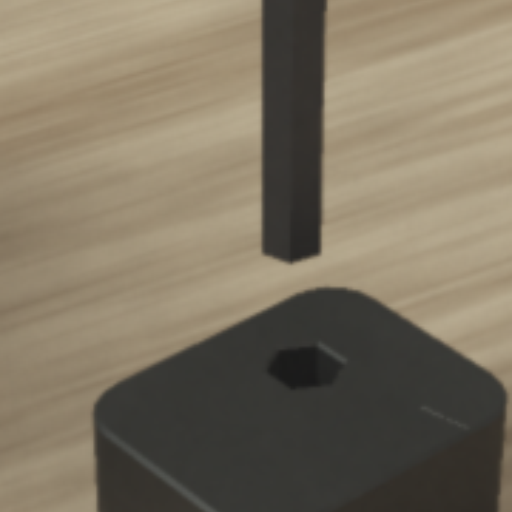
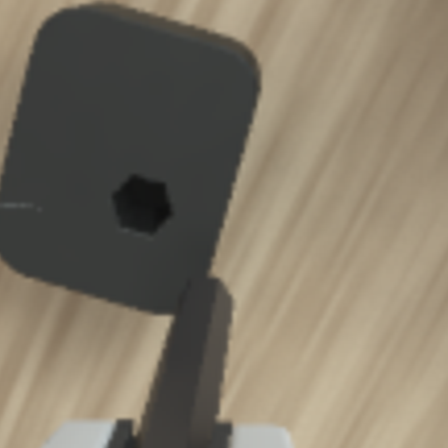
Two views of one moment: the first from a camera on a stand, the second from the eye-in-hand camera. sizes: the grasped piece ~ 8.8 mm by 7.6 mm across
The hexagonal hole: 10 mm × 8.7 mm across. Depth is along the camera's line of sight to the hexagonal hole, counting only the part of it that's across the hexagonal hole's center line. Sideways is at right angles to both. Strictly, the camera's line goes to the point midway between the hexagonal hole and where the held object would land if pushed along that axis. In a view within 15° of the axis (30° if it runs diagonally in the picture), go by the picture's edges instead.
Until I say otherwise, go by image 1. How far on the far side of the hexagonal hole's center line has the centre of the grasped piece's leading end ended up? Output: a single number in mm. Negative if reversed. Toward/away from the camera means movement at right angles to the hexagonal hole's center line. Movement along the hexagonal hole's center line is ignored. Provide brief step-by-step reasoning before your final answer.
Image 1: tip at (291,245), hexagonal hole at (305,365)
Image 2: tip at (206,300), hexagonal hole at (141,206)
Let g be the gap along the axis, d the offset away from image 1's camera, and s the offset to the right in image 1
s ≈ -1.9 mm
In image 1 it looks 15.6 mm out along the axis: 0.81 g + 0.59 d = 15.6
In image 2 it looks 15.8 mm across the axis (right is positive): 0.9 d - 0.45 s = 15.8
Solving: g = 7.2 mm, d = 16.6 mm
=> 16.6
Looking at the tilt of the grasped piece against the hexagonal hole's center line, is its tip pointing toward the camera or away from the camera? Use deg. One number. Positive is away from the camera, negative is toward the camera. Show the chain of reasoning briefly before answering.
If it were straight, the grasped piece would be seen about 56° from end-on
It's seen about 56° from end-on
Its rear end leans 56 - 56 = 0°
=> 0
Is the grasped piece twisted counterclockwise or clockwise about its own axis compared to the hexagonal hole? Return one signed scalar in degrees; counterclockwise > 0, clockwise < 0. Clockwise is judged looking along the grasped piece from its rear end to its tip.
16
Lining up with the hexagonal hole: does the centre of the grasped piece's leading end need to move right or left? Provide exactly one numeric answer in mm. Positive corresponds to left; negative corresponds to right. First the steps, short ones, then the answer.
Tip at (291,245), hexagonal hole at (305,365)
Gap along the axis ≈ 7.1 mm
Pushed straight in, it lands at (291,290)
Its miss has a component of 14.8 px left
Scale that way ≈ 7.73 px/mm
Offset = 14.8 / 7.73 = 1.9 mm
=> -1.9
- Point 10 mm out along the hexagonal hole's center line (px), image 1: (306,300)
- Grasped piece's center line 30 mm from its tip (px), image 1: (294,41)
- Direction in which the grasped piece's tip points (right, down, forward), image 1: [0.03, 0.77, 0.63]
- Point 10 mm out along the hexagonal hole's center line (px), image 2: (132,222)
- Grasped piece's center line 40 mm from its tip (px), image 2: (181,410)
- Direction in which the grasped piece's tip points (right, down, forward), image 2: [-0.10, -0.13, 0.99]
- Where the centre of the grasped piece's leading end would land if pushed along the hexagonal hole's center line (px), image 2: (209,286)
